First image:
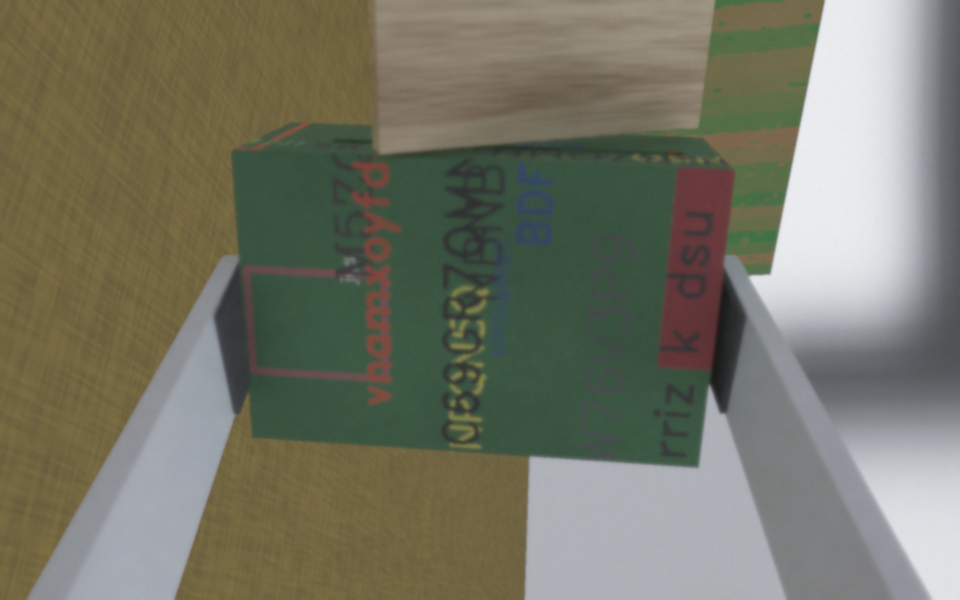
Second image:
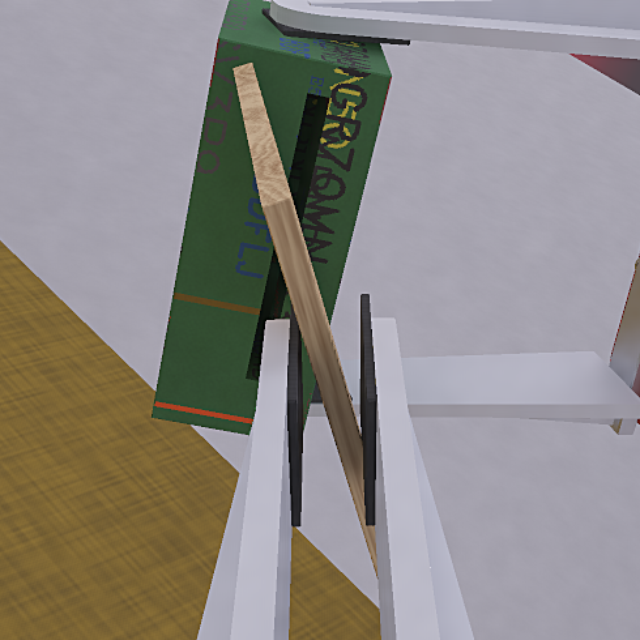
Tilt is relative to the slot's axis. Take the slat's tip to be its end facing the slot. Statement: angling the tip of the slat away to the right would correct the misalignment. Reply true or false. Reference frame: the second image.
true
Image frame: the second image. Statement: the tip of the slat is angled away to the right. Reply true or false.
false
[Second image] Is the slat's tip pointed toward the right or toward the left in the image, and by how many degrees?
Toward the left, 5°
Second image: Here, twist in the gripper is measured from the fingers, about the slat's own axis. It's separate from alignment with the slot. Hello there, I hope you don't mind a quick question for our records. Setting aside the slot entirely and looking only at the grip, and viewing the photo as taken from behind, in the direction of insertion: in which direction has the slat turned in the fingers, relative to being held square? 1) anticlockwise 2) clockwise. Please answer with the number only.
1
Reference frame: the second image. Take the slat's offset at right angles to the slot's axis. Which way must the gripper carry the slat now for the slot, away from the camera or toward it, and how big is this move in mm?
Away from the camera, 7.6 mm.
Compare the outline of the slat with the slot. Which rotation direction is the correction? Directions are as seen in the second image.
Clockwise
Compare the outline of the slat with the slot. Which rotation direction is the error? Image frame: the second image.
Counterclockwise
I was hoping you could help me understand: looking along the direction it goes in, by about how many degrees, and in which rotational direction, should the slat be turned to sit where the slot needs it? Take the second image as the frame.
28° clockwise
